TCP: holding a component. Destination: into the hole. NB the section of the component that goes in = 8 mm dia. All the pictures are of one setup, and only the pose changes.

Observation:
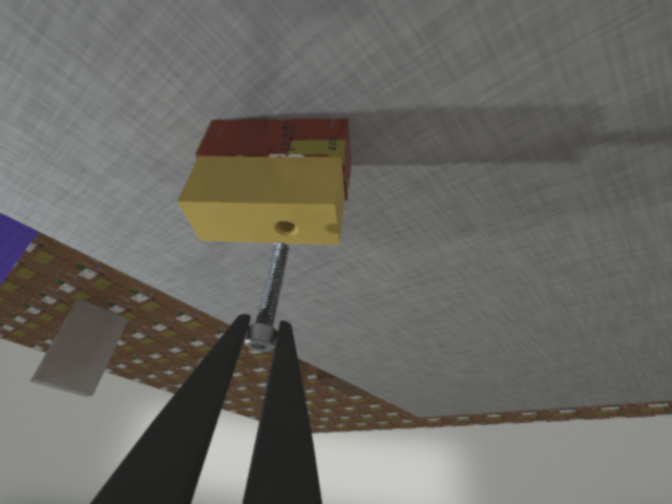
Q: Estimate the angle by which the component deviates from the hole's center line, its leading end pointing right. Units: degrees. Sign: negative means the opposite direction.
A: 0
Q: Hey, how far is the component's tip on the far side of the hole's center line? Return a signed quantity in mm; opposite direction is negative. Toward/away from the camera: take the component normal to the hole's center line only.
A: -0.4

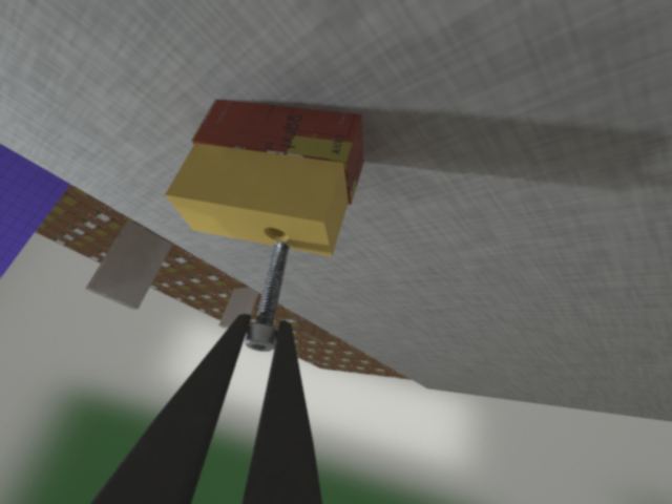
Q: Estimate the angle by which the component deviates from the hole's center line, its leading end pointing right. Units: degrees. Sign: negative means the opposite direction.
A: -6
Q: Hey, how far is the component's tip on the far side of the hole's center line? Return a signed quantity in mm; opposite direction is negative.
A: 4.8

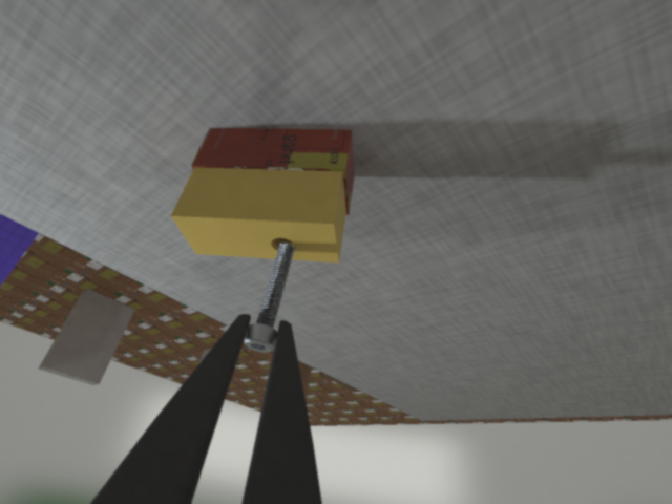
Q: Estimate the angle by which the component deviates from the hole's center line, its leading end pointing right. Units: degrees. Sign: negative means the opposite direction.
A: 2
